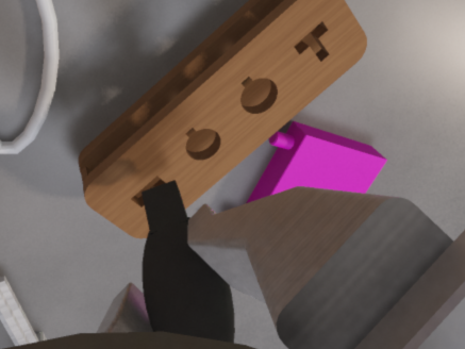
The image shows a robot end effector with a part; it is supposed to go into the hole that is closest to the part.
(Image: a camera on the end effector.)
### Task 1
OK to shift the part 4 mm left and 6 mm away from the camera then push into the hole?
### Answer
Not yet. Tilt the part's back end 5 degrees right and 2 degrees towards the camera, pivoting on its tip. Twist it 23 degrees counterclockwise, as seen from its back end. Then make that move, and push it straight in.
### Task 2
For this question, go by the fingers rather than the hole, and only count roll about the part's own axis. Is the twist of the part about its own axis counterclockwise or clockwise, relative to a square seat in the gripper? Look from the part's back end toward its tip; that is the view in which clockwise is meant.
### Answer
clockwise
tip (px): [160, 190]
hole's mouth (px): [149, 191]
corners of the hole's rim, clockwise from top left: [130, 199], [157, 175], [168, 184], [141, 207]
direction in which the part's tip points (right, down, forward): [-0.22, -0.51, 0.83]
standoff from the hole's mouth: 9 mm
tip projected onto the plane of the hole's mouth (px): [155, 177]
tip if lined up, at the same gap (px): [154, 205]
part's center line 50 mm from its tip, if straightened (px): [201, 294]
